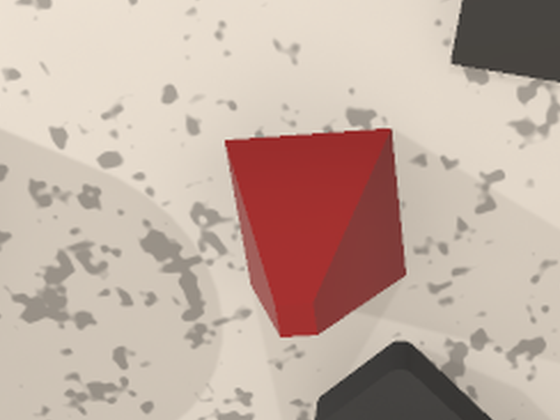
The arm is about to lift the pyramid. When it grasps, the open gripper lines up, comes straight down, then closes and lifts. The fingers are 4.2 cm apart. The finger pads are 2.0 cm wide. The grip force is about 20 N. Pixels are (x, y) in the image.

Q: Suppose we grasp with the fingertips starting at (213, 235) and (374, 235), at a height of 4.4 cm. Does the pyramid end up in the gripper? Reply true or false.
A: true
